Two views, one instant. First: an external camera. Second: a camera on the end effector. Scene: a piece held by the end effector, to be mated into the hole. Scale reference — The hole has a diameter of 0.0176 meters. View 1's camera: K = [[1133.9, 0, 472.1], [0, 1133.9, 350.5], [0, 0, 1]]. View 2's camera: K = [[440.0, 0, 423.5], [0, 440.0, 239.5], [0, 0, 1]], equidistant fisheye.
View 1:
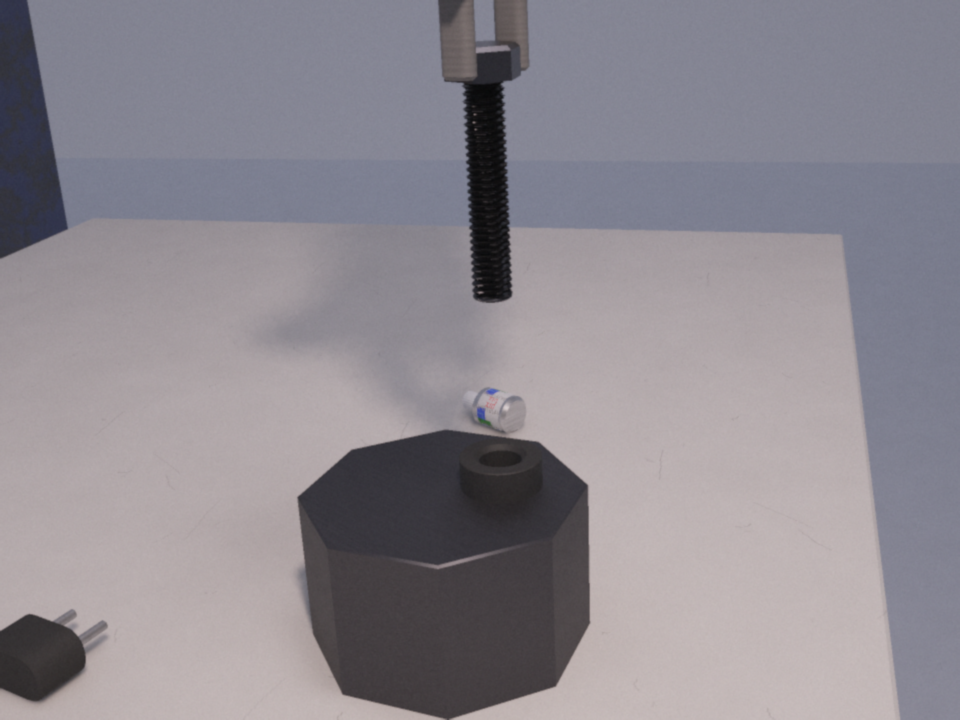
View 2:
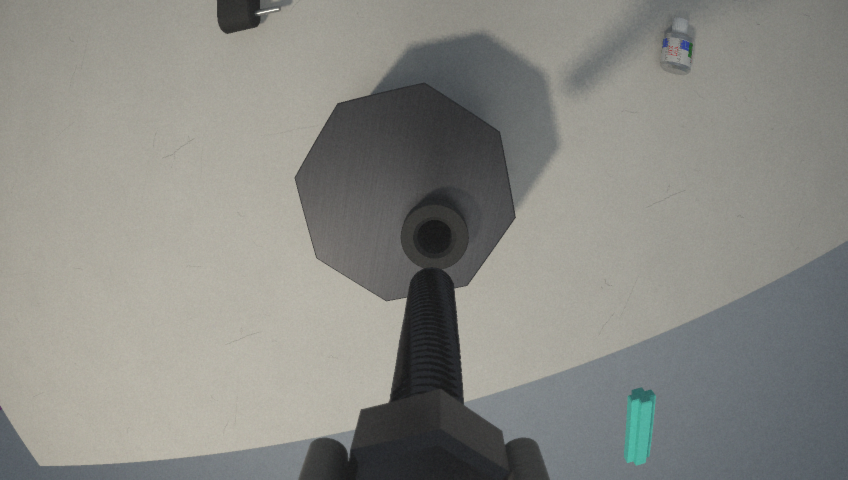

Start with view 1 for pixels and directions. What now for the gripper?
It's lined up and straight, so push it straight in.
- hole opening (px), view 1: (500, 455)
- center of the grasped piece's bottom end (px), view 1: (492, 297)
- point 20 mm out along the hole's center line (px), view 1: (498, 410)
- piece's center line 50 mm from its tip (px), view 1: (486, 168)
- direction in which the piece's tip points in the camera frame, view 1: [0.05, 0.93, 0.35]
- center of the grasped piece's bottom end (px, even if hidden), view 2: (431, 287)
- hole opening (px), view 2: (434, 238)
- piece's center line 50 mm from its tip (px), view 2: (428, 360)
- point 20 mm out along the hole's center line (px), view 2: (434, 249)
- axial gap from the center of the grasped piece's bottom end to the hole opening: 68 mm
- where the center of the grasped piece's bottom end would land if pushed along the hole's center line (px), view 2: (433, 238)
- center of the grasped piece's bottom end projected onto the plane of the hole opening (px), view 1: (499, 455)
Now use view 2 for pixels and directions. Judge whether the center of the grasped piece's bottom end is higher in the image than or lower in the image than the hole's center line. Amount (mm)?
0 mm
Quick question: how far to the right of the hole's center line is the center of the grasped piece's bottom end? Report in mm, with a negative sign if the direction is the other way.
-1
